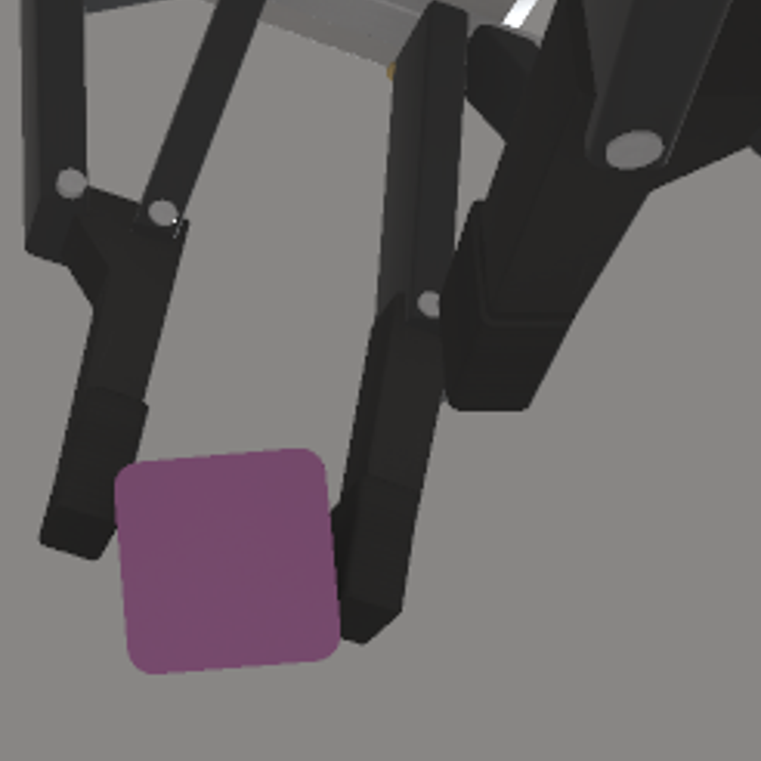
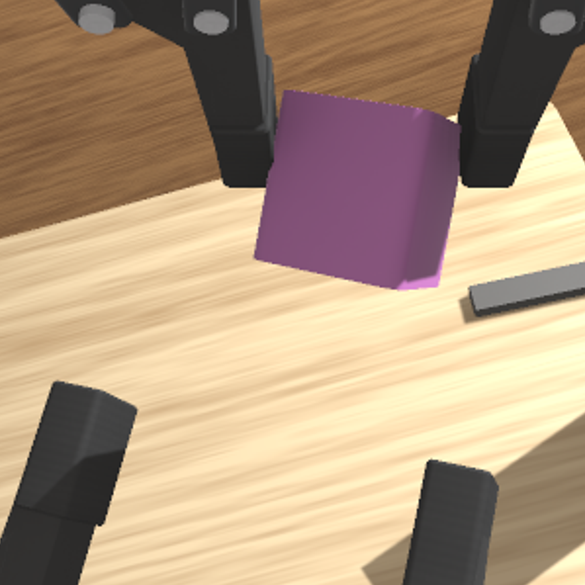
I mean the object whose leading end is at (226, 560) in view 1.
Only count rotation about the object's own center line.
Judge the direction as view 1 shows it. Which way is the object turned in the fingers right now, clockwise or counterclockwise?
counterclockwise
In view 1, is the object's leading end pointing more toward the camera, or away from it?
toward
